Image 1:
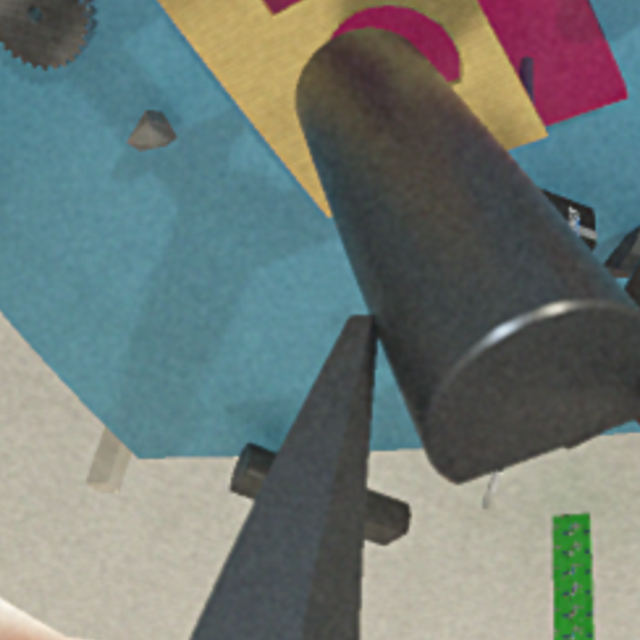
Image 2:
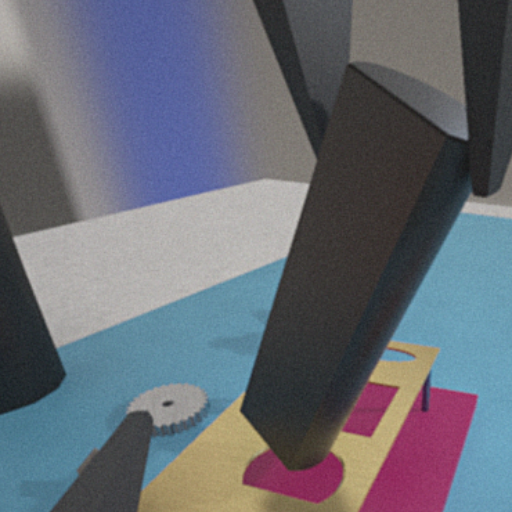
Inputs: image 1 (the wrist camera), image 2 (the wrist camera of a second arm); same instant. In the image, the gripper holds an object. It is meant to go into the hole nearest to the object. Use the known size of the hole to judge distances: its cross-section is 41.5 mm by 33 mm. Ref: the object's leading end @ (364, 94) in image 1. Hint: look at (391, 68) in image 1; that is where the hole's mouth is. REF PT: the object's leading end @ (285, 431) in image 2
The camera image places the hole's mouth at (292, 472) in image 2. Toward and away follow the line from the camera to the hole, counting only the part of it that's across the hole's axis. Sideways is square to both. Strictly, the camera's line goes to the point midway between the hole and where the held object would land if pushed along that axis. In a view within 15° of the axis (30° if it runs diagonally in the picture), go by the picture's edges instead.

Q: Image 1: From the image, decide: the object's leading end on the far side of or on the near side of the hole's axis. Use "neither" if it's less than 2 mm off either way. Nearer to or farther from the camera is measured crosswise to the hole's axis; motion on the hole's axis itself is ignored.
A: neither

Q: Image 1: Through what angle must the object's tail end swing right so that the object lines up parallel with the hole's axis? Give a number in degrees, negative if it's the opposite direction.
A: -19

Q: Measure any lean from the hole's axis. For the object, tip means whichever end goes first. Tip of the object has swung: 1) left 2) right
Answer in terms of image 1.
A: 1

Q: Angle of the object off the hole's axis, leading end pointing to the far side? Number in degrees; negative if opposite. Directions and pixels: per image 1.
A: 17

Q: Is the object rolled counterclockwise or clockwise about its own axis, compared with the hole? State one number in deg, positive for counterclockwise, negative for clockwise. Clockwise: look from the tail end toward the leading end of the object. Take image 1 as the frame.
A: -23

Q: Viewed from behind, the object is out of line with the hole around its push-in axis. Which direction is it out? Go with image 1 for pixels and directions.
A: Clockwise
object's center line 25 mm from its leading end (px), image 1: (384, 130)
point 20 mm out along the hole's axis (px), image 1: (380, 105)
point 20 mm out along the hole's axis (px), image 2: (287, 433)
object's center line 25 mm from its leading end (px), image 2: (303, 389)
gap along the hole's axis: 17.5 mm
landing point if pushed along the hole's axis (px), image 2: (289, 464)
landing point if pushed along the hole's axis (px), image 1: (375, 63)

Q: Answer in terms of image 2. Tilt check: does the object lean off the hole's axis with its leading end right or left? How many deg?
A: 20° left

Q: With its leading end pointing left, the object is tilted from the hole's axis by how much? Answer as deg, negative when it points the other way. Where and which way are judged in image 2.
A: 20
